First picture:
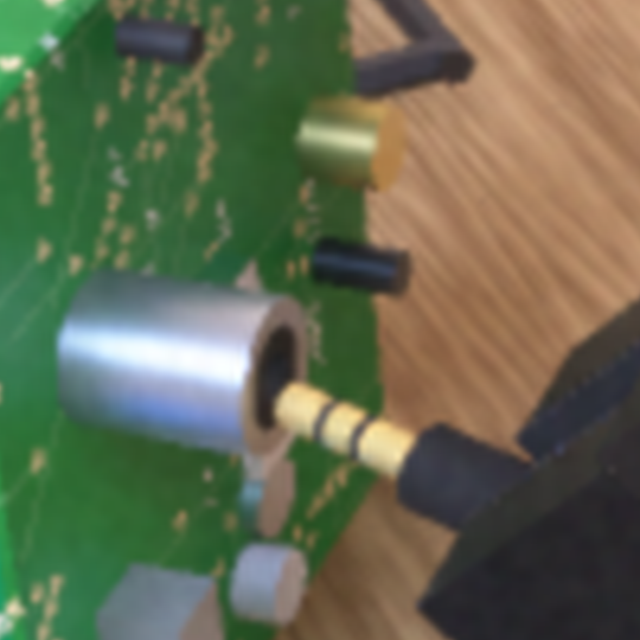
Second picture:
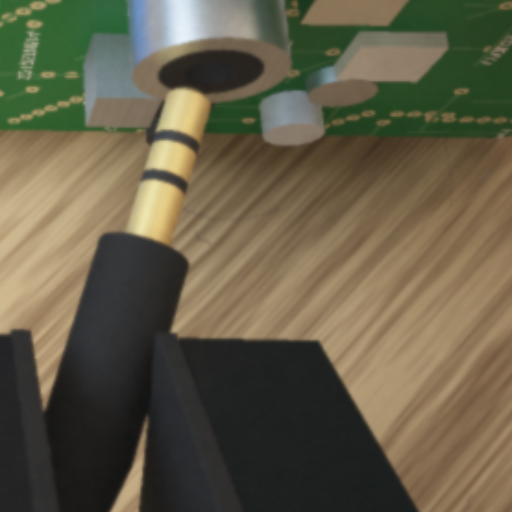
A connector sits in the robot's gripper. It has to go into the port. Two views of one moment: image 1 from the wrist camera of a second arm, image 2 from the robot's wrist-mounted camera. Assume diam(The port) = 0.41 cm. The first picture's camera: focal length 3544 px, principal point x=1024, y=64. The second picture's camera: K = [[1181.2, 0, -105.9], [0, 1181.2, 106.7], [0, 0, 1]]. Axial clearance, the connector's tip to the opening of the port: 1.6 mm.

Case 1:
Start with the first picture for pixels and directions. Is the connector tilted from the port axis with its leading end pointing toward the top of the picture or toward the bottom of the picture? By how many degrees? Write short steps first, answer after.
Leading end at x=287, y=402
10 mm back along its center line: x=386, y=448
If it were straight, that would be at x=410, y=424
The difference has a component of 27.3 px toward the bottom of the picture
At about 13.43 px/mm, that's 27.3 / 13.43 = 2.0 mm
Its tail end leans asin(2.0 / 10) = 12° that way, so its leading end points toward the top of the picture
So: Up, 12 deg
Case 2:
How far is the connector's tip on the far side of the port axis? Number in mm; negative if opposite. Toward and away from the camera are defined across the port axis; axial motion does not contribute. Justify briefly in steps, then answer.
The first picture: leading end at x=287, y=402, port at x=275, y=377
The second picture: leading end at x=190, y=95, port at x=210, y=72
Let g be the gap along the axis, d the offset away from the first picture's camera, and s the offset downward in the first picture
s ≈ 1.7 mm
In the first picture it looks 1.3 mm out along the axis: 0.93 g + 0.38 d = 1.3
In the second picture it looks -1.7 mm across the axis (right is positive): 0.57 d - 0.82 s = -1.7
Solving: g = 1.6 mm, d = -0.5 mm
So: -0.5
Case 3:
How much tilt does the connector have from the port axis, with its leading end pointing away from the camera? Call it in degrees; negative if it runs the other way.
15
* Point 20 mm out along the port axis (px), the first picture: x=522, y=421
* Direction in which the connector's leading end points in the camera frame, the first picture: [-0.84, -0.30, 0.46]
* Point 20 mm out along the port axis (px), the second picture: x=233, y=319
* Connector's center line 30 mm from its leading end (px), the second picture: x=82, y=457
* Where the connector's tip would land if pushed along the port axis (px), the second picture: x=189, y=77
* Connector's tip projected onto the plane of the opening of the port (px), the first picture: x=268, y=399
